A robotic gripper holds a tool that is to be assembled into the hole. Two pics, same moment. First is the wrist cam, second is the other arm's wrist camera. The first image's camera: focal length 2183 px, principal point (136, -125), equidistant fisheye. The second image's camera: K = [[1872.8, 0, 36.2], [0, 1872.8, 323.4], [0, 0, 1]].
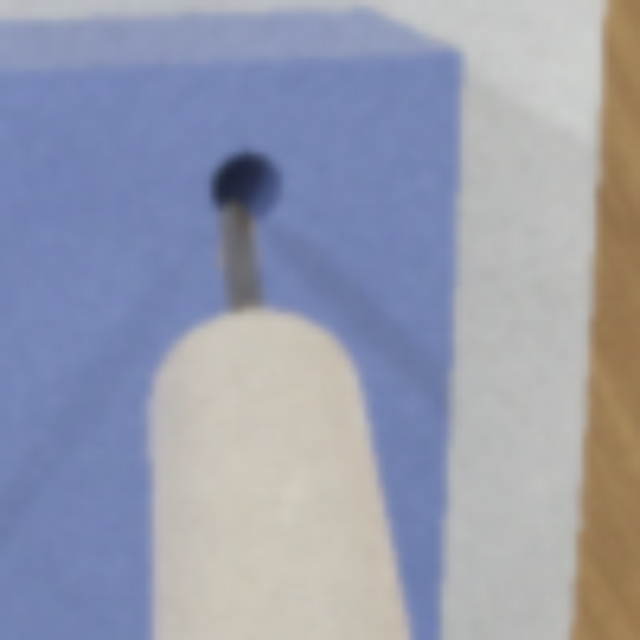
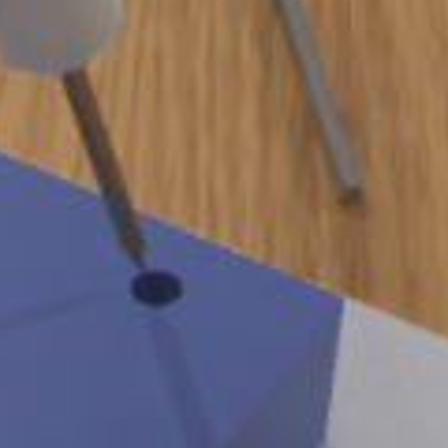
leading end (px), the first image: (234, 201)
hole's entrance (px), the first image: (246, 187)
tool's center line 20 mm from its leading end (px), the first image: (249, 346)
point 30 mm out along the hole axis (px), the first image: (412, 325)
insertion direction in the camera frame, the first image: [-0.23, -0.09, 0.97]
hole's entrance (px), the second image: (156, 288)
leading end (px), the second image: (142, 270)
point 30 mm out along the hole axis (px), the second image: (167, 1)
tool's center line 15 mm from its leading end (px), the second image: (96, 140)
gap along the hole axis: 2 mm
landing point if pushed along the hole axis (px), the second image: (141, 285)
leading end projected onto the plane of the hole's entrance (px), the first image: (226, 194)
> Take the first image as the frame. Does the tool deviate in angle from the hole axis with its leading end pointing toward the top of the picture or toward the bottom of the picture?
up
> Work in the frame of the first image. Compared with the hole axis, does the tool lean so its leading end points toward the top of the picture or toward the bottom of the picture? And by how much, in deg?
9° up
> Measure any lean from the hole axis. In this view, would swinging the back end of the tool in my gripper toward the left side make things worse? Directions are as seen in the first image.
Yes
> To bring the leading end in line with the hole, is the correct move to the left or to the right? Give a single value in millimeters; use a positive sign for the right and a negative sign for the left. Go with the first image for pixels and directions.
+1
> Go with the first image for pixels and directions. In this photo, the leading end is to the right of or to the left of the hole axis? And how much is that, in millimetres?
1 mm left
